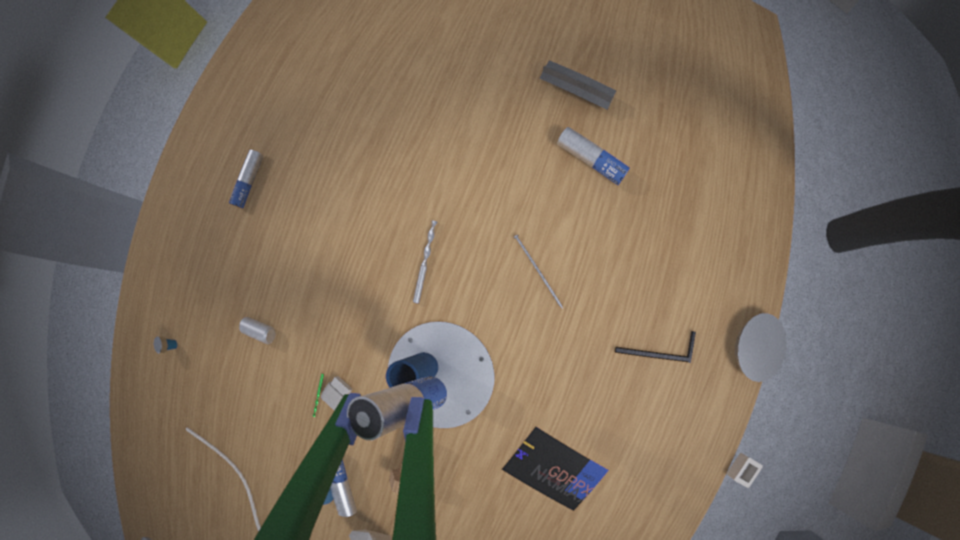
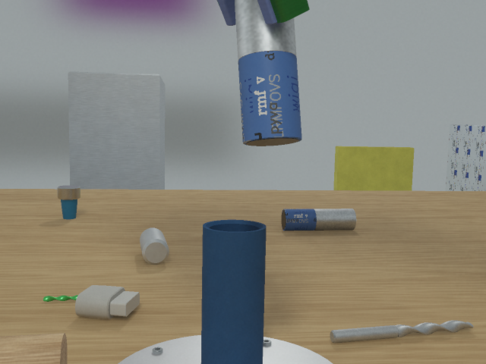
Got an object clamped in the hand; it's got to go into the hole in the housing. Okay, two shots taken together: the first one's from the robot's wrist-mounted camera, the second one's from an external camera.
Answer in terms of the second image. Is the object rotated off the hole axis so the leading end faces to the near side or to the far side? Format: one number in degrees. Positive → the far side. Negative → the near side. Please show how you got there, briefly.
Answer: If it were straight, the object would be seen about 87° from end-on
It's seen about 98° from end-on
Its back end leans 98 - 87 = 11° to the far side, so its leading end points to the near side
Answer: -11
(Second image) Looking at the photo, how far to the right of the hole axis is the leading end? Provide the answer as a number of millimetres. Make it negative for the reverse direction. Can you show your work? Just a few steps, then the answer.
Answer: Leading end at [272, 142], hole at [234, 225]
Gap along the axis ≈ 36.5 mm
Pushed straight in, it lands at [269, 242]
Its miss has a component of 35.3 px right
Scale that way ≈ 2.56 px/mm
Offset = 35.3 / 2.56 = 13.8 mm
Answer: 13.8
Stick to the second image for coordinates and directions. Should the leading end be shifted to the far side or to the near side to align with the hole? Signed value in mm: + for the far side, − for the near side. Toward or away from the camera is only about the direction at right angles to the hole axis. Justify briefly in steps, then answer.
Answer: The second image: leading end at [272, 142], hole at [234, 225]
The first image: leading end at [432, 392], hole at [402, 377]
Let g be the gap along the axis, d the offset away from the second image's camera, and s the offset to the right in the second image
s ≈ 13.8 mm
In the second image it looks 29.7 mm out along the axis: 0.98 g + 0.2 d - 0.01 s = 29.7
In the first image it looks 16.7 mm across the axis (down is positive): -0.83 d - 0.56 s = 16.7
Solving: g = 36.5 mm, d = -29.4 mm
Answer: 29.4
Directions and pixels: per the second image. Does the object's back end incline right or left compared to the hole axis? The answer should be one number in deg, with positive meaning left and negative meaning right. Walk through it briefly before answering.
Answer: Leading end at [272, 142]
30 mm back along its center line: [267, 59]
If it were straight, that would be at [274, 56]
The difference has a component of 6.9 px left
At about 2.83 px/mm, that's 6.9 / 2.83 = 2.4 mm
Its back end leans asin(2.4 / 30) = 5° that way, so its leading end points right
Answer: 5
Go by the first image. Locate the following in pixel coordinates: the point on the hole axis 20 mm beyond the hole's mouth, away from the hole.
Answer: [392, 382]
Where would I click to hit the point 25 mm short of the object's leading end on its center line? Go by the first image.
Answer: [412, 400]
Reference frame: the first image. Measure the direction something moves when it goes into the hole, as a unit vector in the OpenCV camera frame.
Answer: [0.12, 0.12, 0.98]
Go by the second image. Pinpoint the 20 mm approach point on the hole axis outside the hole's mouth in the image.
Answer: [235, 178]
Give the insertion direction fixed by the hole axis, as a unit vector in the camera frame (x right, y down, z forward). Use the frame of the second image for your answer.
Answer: [-0.02, 0.99, 0.12]
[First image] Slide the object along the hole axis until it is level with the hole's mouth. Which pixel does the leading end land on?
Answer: [444, 381]
